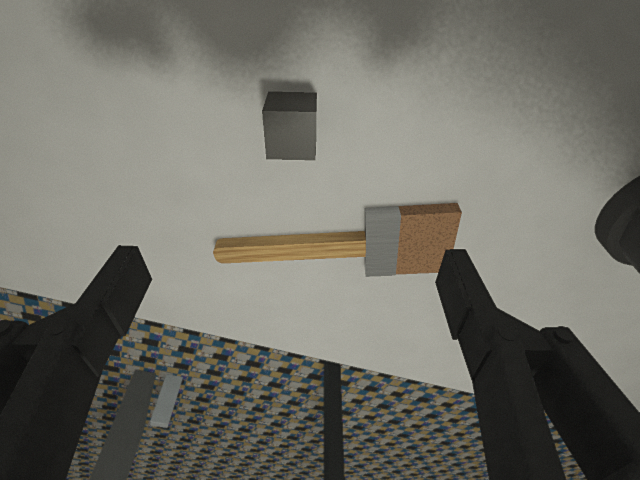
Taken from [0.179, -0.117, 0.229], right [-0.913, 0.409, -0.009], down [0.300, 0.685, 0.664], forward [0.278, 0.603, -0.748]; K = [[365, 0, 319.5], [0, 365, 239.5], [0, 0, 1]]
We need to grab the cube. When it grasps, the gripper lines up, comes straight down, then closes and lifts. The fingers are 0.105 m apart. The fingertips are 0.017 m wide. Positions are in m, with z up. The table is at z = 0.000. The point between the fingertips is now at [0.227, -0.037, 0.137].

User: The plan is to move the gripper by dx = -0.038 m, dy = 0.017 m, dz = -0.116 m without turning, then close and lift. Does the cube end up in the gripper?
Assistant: No

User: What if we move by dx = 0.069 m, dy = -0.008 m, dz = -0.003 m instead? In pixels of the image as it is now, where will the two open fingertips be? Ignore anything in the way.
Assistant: [1, 291] and [262, 294]

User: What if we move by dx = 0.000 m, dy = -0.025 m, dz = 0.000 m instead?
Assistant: [90, 211] and [422, 214]
